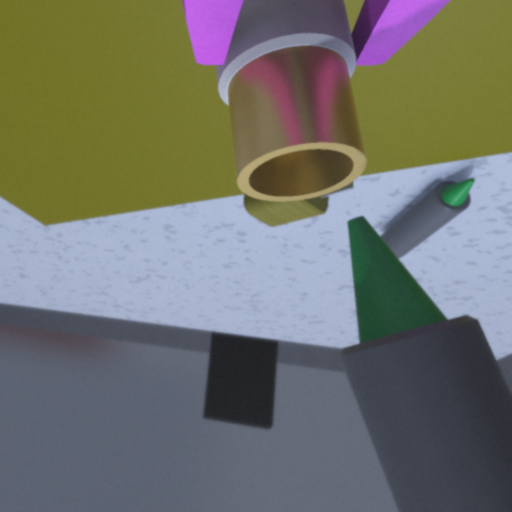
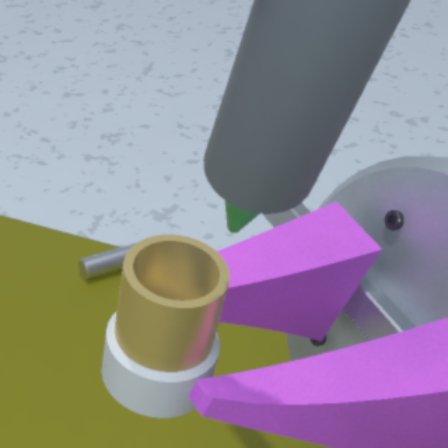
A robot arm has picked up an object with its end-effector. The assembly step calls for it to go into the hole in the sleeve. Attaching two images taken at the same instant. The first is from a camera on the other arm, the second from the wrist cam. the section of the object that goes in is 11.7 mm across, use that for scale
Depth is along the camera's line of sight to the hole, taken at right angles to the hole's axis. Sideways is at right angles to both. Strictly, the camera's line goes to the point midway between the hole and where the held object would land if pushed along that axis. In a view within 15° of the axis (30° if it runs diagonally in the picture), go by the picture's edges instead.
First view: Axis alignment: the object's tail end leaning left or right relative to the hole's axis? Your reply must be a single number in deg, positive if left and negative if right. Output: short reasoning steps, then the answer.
Tip at (355, 218)
30 mm back along its center line: (439, 419)
If it were straight, that would be at (393, 425)
The difference has a component of 49.4 px right
At about 8.5 px/mm, that's 49.4 / 8.5 = 5.8 mm
Its tail end leans asin(5.8 / 30) = 11° that way, so its tip points left
Answer: -11
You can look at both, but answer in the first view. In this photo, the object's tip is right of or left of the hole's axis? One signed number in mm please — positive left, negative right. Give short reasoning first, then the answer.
Tip at (355, 218), hole at (299, 174)
Gap along the axis ≈ 11.8 mm
Pushed straight in, it lands at (342, 150)
Its miss has a component of 46.3 px right
Scale that way ≈ 6.74 px/mm
Offset = 46.3 / 6.74 = 6.9 mm
Answer: -6.9
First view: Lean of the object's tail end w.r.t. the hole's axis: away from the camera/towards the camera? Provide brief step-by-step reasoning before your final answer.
If it were straight, the object would be seen about 68° from end-on
It's seen about 80° from end-on
Its tail end leans 80 - 68 = 12° away from the camera, so its tip points towards the camera
Answer: away
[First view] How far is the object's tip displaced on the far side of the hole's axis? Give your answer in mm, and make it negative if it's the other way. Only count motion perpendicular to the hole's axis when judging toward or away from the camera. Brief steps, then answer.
The first view: tip at (355, 218), hole at (299, 174)
The second view: tip at (233, 227), hole at (176, 269)
Let g be the gap along the axis, d the offset away from the first view's camera, and s the offset to the right in the first view
s ≈ 6.9 mm
In the first view it looks 8.0 mm out along the axis: 0.89 g + 0.45 d - 0.02 s = 8.0
In the second view it looks 9.5 mm out along the axis: 0.73 g - 0.59 d - 0.34 s = 9.5
Solving: g = 11.9 mm, d = -5.4 mm
Answer: -5.4
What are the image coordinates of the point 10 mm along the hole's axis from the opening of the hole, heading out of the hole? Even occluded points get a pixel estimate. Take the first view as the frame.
(308, 228)
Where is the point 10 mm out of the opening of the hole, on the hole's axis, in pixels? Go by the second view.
(183, 230)
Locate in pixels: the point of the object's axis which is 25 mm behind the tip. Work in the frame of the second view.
(268, 143)
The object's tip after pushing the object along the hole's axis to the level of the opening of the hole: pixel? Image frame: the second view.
(222, 273)
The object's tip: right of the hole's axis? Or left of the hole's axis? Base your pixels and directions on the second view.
right
